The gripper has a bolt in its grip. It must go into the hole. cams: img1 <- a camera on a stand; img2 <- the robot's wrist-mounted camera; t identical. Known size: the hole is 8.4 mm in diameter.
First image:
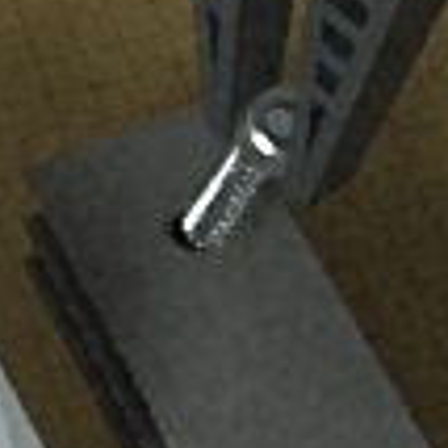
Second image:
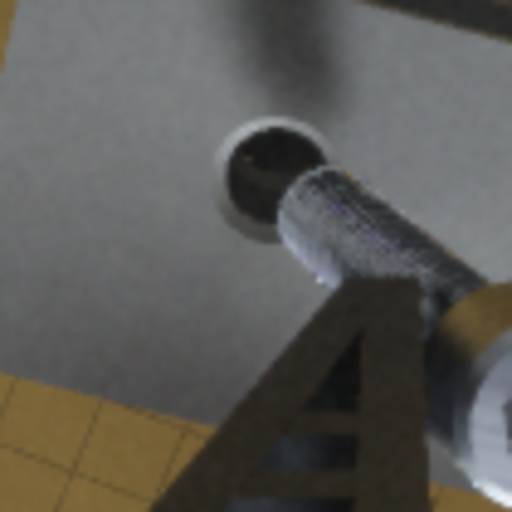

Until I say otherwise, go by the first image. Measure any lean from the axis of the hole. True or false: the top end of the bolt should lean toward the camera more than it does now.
False
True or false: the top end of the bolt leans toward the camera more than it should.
True
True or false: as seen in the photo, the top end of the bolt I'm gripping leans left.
False
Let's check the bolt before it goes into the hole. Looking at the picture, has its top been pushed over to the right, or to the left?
Right
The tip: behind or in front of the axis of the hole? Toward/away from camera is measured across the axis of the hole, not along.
In front
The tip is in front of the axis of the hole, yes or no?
Yes
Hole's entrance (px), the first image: [195, 226]
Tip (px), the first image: [207, 227]
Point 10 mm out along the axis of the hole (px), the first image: [198, 191]
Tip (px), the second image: [325, 214]
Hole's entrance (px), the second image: [277, 181]
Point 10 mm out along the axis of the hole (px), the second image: [271, 219]
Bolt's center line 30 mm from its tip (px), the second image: [461, 334]
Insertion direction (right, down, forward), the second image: [-0.01, -0.31, 0.95]
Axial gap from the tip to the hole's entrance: 5 mm
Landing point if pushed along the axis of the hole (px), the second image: [326, 195]
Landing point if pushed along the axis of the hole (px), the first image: [205, 244]
